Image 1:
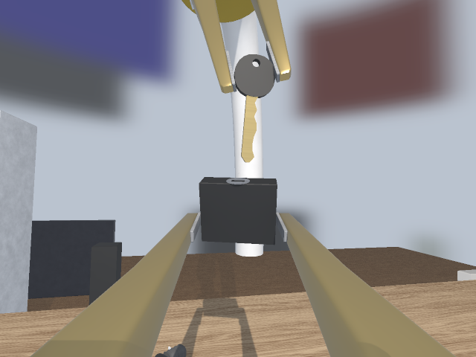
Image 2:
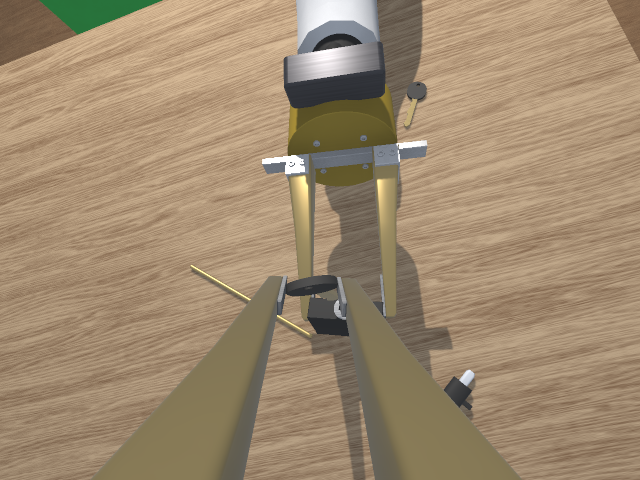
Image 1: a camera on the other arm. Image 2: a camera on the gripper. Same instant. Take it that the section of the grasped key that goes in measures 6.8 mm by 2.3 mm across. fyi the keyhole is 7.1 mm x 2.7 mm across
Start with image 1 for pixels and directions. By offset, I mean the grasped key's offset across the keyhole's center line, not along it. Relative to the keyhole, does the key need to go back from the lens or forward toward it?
Back from the lens, 2.2 mm.
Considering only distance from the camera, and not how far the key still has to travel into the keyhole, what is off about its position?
It is too close to the camera
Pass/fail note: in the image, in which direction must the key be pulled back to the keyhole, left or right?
Left
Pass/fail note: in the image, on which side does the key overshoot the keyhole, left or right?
Right
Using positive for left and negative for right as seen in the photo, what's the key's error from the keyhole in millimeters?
-4.8 mm
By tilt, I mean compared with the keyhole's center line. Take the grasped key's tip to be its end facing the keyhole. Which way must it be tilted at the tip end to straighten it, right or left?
right
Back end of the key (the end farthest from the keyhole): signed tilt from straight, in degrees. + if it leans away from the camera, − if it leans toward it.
14°
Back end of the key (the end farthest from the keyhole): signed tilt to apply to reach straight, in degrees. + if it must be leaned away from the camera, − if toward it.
-14°
